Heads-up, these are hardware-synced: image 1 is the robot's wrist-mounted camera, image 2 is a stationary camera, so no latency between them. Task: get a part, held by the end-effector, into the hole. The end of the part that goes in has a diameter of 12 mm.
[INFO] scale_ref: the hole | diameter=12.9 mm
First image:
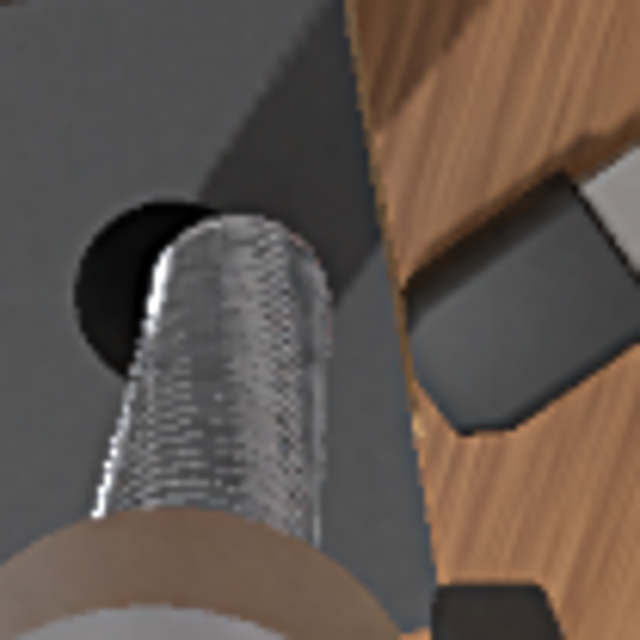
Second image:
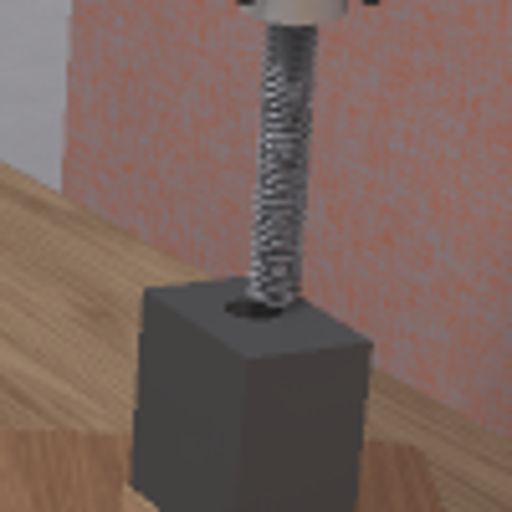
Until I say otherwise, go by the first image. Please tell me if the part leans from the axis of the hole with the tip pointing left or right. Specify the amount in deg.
Right, 2.5°
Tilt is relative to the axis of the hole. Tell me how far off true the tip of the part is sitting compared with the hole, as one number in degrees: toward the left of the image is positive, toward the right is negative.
-2.5°
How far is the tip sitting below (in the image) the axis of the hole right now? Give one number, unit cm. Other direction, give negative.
-0.06
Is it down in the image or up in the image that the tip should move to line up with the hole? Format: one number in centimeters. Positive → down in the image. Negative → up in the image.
0.06
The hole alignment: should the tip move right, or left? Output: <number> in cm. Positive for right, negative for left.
-0.47
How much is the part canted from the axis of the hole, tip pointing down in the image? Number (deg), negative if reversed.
-3.4
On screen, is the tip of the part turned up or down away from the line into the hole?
up
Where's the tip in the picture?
(241, 299)
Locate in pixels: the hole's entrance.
(171, 296)
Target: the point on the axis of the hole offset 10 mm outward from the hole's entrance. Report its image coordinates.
(167, 335)
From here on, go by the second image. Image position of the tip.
(274, 295)
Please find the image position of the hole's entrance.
(253, 309)
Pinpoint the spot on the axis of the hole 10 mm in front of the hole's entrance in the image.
(257, 266)
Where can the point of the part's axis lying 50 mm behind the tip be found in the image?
(288, 78)
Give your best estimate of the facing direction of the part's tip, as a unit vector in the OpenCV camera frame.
[-0.01, 0.86, 0.51]
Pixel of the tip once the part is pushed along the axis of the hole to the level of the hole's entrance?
(272, 307)
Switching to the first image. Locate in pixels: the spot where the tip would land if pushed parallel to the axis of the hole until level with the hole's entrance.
(241, 288)
